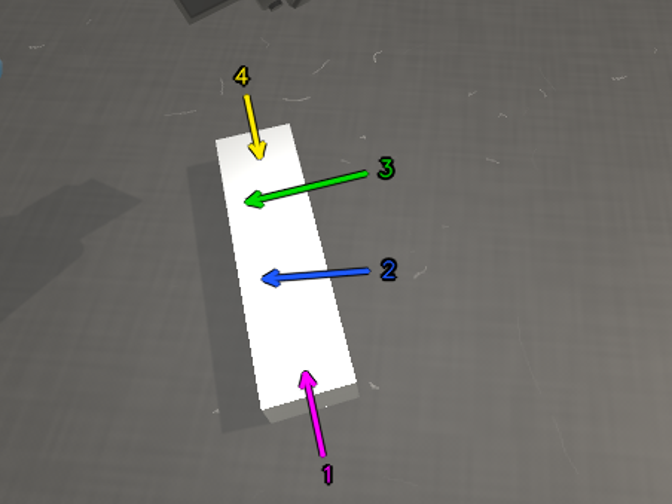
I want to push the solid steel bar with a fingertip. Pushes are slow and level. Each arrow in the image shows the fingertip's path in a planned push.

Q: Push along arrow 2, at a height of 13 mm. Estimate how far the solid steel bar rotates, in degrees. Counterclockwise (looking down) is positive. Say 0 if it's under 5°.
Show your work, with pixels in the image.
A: The push goes from [367, 270] to [264, 278].
In the image, it goes mostly left.
The center of mass is at [281, 257]. Projected to the push's height, it's at [279, 253].
The push's line passes below the center of mass.
Pushing left, below the center of mass, turns it clockwise.
Answer: -27
